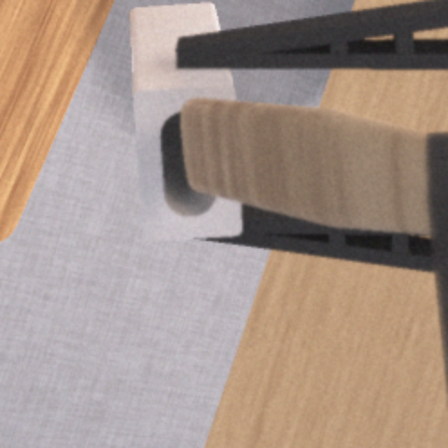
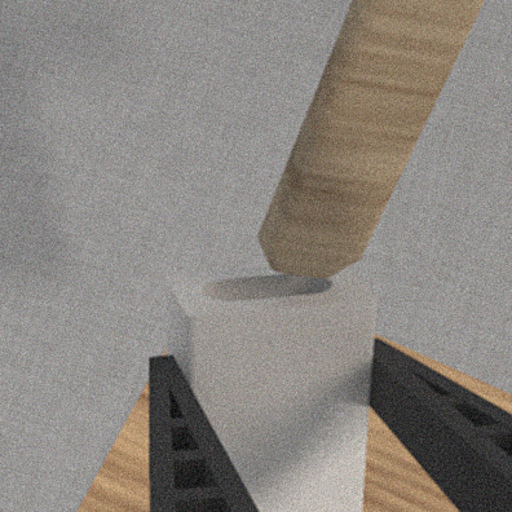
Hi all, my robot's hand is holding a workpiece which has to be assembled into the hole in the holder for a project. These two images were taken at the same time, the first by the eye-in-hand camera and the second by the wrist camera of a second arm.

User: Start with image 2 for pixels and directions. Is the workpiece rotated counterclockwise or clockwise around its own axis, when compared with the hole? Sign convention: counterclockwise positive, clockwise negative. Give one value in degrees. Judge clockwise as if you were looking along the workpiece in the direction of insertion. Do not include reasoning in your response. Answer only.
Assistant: 0
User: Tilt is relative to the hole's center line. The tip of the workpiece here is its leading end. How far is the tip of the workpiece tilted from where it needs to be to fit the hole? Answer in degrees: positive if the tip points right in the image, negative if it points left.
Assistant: -18°
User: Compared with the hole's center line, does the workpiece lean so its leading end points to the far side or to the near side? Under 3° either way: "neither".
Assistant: Far side
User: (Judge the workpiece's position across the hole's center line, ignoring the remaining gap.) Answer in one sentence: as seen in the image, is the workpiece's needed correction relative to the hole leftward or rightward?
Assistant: Its needed correction is leftward.
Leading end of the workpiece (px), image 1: (192, 143)
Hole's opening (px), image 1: (188, 164)
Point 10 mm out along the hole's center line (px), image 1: (191, 185)
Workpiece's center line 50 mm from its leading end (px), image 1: (309, 163)
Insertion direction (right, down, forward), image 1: [-0.02, -0.33, 0.94]
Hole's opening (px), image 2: (266, 286)
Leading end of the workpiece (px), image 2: (299, 269)
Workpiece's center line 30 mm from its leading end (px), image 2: (384, 76)
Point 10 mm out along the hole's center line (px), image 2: (268, 219)
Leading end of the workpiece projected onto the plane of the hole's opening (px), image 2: (298, 285)
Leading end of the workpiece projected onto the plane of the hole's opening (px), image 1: (191, 139)
